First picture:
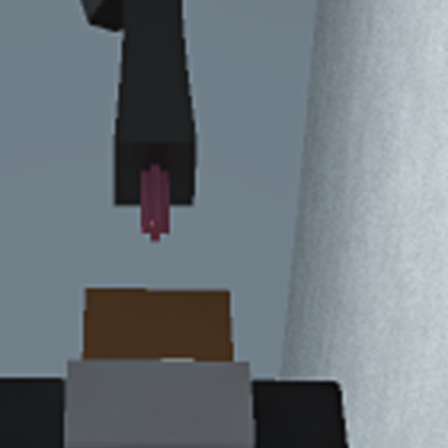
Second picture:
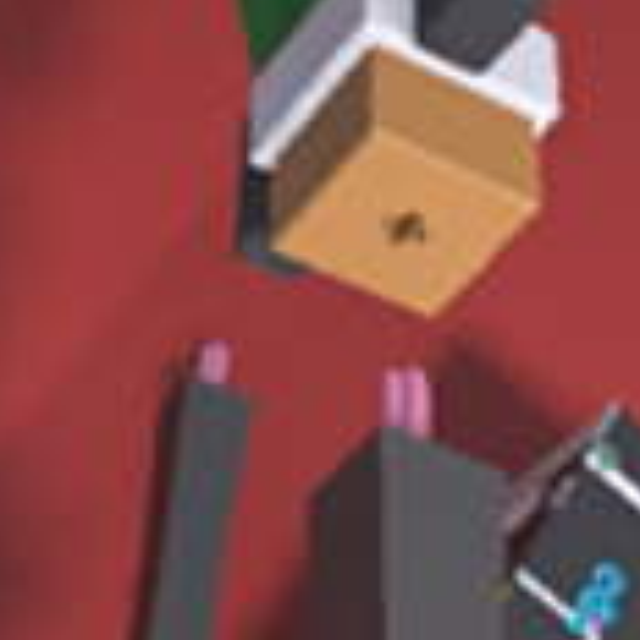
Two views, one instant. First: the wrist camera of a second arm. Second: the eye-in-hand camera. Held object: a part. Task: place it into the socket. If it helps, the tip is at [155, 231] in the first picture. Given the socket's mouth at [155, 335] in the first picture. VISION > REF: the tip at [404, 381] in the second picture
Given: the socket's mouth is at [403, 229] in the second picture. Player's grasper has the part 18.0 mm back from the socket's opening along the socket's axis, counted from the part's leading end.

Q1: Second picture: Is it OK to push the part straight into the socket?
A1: Yes. It's lined up and straight, so push it straight in.
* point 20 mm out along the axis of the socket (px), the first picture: [154, 220]
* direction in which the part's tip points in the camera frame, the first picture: [-0.01, 0.80, -0.60]
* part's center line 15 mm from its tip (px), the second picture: [405, 524]
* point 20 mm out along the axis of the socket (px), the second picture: [405, 399]
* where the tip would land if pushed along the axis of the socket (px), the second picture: [402, 230]
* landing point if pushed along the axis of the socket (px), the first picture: [156, 335]
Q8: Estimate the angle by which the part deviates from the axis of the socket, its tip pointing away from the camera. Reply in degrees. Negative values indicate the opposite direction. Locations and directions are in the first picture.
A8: 0
